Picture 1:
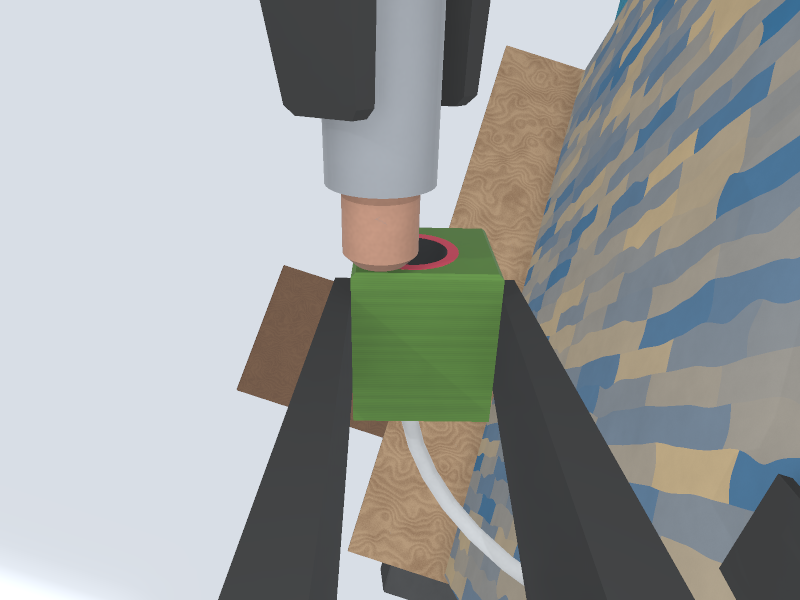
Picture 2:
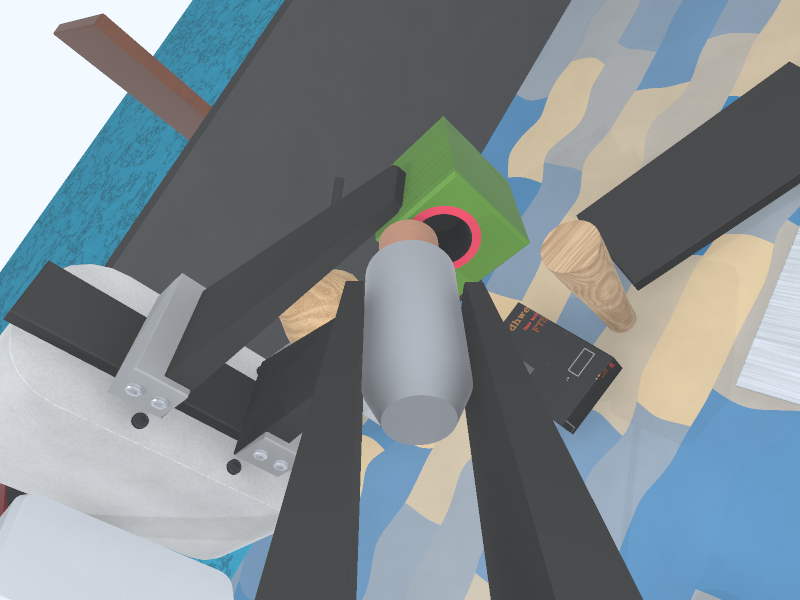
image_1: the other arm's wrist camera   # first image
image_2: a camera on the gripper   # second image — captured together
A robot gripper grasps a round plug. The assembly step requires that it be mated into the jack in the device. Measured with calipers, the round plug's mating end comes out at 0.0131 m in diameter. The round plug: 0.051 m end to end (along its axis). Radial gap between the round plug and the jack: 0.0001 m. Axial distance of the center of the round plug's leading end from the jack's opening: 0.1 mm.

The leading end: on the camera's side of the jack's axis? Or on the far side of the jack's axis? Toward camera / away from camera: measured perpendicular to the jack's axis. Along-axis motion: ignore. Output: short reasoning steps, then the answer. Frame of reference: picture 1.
Picture 1: leading end at (380, 260), jack at (411, 250)
Picture 2: leading end at (408, 240), jack at (442, 240)
Let g be the gap along the axis, d the offset away from picture 1's camera, and s the offset to the right in picture 1
s ≈ -5.5 mm
In picture 1 it looks -1.9 mm out along the axis: 0.93 g + 0.38 d + 0.01 s = -1.9
In picture 2 it looks -7.5 mm across the axis (right is positive): 0.82 d + 0.57 s = -7.5
Solving: g = 0.2 mm, d = -5.3 mm
=> camera's side
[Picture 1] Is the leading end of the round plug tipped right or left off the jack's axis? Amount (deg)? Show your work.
Leading end at (380, 260)
30 mm back along its center line: (381, 77)
If it were straight, that would be at (381, 77)
The difference has a component of 0.0 px right
At about 6.62 px/mm, that's 0.0 / 6.62 = 0.0 mm
Its rear end leans asin(0.0 / 30) = 0° that way
=> 0°
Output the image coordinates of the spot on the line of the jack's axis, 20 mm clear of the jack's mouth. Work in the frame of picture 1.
(414, 139)
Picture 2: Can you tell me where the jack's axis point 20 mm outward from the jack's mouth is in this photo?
(450, 295)
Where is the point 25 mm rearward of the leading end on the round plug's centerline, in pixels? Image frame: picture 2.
(412, 312)
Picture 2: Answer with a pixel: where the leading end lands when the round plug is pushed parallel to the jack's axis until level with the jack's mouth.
(408, 239)
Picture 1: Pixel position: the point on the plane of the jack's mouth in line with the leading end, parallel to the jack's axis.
(380, 261)
